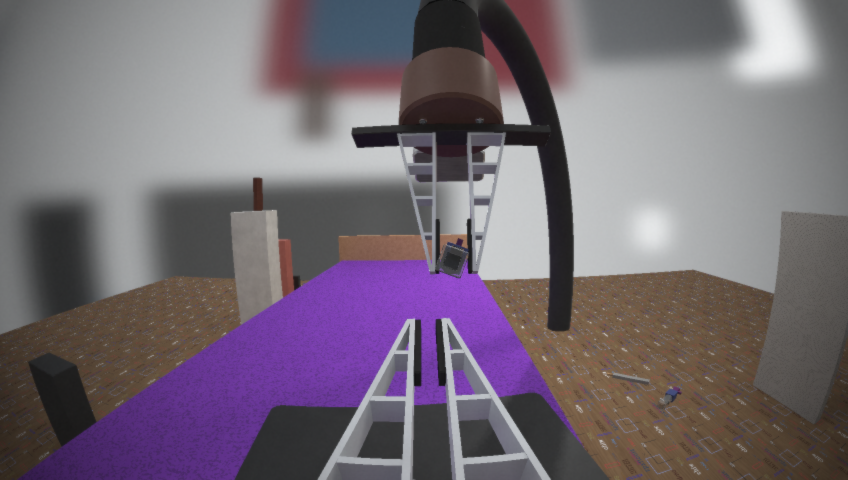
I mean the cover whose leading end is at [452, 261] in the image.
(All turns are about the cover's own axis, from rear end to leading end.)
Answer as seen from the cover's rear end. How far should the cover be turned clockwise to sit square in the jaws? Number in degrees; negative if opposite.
20
